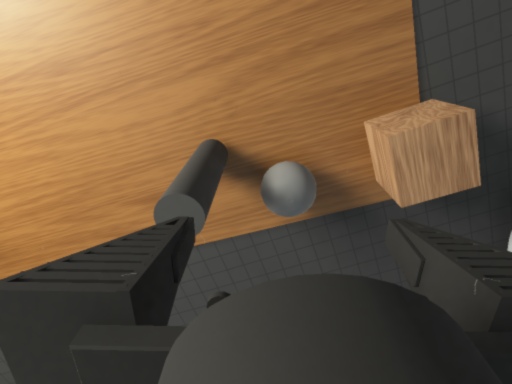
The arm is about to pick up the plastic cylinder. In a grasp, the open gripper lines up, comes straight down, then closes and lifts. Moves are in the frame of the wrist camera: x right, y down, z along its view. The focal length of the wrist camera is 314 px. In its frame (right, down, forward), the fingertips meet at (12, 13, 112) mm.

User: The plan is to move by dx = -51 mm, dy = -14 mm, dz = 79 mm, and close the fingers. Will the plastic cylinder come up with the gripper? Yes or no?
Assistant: Yes
